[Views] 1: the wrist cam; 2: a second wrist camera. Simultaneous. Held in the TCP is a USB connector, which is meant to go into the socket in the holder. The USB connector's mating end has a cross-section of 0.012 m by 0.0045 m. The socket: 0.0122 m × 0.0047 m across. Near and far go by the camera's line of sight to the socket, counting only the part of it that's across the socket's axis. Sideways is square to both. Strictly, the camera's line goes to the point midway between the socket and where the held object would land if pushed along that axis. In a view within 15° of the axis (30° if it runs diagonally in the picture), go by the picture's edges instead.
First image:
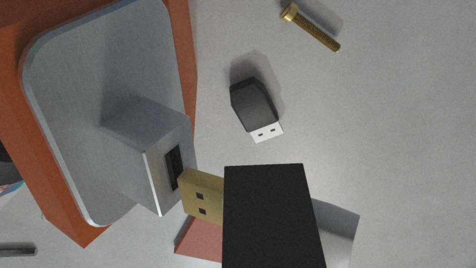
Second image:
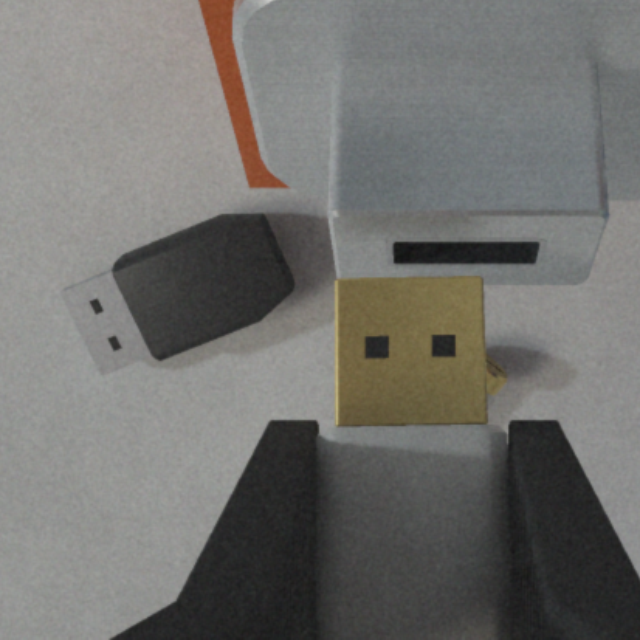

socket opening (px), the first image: (175, 168)
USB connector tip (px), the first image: (184, 190)
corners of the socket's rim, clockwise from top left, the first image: (164, 155), (178, 143), (185, 180), (172, 192)
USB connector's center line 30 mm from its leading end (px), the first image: (306, 229)
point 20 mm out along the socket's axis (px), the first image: (244, 205)
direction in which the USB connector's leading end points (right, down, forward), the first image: [-0.91, -0.23, 0.36]
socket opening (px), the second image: (465, 252)
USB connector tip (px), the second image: (409, 281)
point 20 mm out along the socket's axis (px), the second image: (470, 489)
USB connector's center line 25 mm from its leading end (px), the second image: (414, 599)
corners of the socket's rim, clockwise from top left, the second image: (392, 241), (540, 241), (535, 263), (393, 263)
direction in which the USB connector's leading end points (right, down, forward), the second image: [-0.02, -0.97, 0.25]
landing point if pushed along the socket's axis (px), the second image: (409, 247)
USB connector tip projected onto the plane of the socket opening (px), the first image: (175, 184)
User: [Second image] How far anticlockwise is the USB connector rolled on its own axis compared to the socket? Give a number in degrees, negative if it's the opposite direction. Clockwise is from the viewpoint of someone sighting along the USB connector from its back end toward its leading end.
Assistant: 0
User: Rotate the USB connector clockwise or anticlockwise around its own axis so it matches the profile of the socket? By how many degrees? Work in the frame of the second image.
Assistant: 0 degrees
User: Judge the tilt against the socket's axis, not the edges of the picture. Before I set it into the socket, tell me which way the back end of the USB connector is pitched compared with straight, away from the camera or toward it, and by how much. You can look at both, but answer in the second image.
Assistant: Away from the camera by 11°
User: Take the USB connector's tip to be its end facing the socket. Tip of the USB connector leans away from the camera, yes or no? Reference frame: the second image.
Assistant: No
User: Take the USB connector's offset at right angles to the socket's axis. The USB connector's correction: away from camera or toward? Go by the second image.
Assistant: Away from the camera.
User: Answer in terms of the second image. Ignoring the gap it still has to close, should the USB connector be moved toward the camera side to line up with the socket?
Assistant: No
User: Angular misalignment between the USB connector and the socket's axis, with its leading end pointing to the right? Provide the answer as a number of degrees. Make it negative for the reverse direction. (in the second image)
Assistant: -1
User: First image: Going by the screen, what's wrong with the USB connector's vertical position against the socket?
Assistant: It's low
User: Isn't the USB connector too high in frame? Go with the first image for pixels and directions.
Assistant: No
